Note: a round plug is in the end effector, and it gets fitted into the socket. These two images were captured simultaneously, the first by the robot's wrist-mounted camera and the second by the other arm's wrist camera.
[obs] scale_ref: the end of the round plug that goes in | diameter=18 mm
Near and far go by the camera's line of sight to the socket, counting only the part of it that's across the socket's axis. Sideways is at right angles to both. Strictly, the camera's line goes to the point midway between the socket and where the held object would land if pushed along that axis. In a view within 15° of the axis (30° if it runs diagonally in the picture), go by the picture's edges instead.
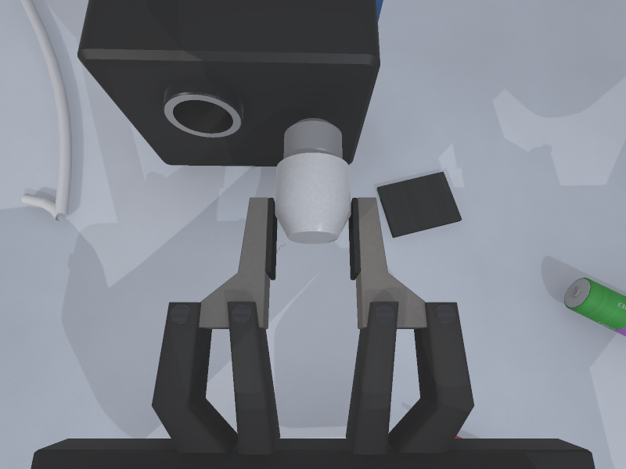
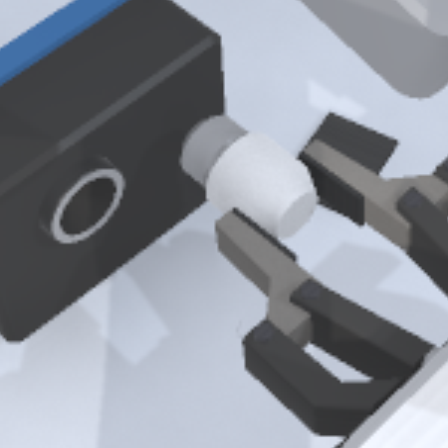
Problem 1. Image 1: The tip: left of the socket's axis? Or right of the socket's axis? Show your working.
Tip at (313, 129), socket at (203, 117)
Gap along the axis ≈ 3.8 mm
Pushed straight in, it lands at (313, 119)
Its miss has a component of 109.5 px right
Scale that way ≈ 3.22 px/mm
Offset = 109.5 / 3.22 = 34.0 mm
Final answer: Right
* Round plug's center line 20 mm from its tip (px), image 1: (313, 188)
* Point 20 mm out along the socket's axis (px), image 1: (198, 176)
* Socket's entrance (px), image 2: (88, 206)
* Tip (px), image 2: (199, 138)
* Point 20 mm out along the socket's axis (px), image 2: (140, 253)
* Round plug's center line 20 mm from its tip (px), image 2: (253, 181)
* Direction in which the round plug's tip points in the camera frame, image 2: [-0.65, -0.49, 0.58]
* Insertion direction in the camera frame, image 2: [-0.65, -0.49, 0.58]
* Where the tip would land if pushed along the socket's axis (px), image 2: (189, 130)
